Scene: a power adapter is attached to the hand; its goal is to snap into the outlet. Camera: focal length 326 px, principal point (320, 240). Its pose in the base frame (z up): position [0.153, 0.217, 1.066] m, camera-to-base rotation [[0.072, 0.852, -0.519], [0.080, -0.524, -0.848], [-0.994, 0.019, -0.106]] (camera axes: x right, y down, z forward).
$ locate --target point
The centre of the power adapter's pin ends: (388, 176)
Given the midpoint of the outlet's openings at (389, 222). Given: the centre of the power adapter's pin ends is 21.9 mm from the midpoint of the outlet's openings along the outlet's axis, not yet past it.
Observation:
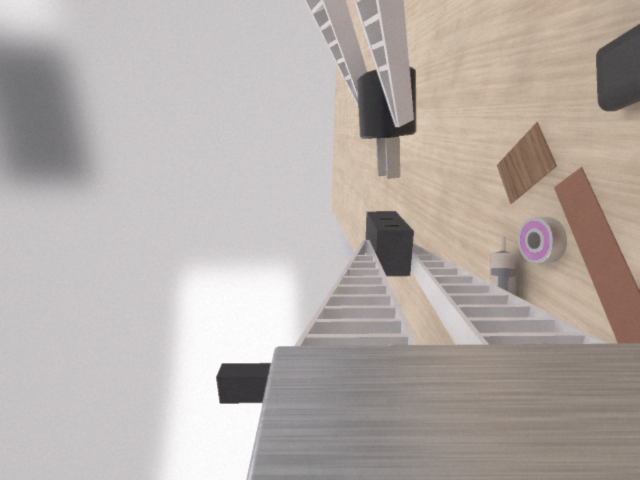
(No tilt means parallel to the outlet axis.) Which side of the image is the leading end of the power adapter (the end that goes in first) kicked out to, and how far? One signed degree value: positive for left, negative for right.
-5°

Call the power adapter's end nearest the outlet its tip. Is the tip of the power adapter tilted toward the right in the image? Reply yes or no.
yes

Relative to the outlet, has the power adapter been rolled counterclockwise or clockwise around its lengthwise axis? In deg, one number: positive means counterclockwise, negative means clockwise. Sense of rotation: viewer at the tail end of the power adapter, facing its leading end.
10
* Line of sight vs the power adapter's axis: 83 deg
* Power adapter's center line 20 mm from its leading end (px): (387, 134)
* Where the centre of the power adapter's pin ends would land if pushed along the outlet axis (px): (386, 220)

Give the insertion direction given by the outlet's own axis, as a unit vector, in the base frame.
[0.64, -0.77, -0.03]

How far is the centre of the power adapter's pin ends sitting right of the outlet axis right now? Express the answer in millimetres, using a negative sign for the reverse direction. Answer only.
-1.5

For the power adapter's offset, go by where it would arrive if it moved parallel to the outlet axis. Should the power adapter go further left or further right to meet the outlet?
right

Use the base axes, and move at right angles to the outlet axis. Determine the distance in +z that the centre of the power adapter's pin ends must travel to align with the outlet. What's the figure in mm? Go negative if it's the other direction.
-0.3

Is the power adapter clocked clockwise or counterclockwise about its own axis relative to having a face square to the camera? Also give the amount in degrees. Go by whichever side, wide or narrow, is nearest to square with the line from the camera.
21 deg counterclockwise
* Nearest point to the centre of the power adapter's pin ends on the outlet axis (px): (391, 178)

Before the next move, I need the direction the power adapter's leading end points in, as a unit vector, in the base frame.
[0.66, -0.74, -0.11]

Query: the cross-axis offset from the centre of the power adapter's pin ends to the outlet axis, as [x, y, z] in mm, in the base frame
[3.0, 2.5, -0.3]
